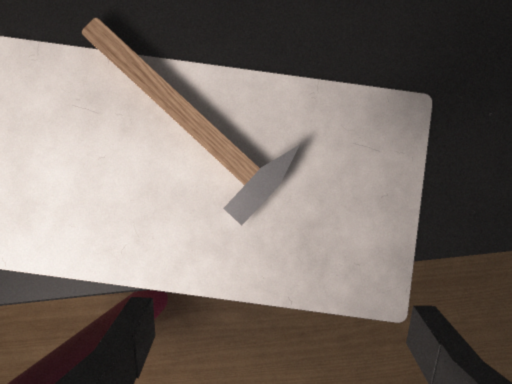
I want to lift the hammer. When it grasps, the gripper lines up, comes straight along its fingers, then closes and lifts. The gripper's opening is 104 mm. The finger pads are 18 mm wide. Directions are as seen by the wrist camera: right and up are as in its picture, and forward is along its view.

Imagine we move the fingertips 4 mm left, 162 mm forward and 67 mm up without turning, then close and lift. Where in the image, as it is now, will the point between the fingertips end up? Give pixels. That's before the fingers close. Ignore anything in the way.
(264, 175)

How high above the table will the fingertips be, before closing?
14 mm

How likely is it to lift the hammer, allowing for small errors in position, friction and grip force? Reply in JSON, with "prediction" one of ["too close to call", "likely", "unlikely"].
{"prediction": "too close to call"}
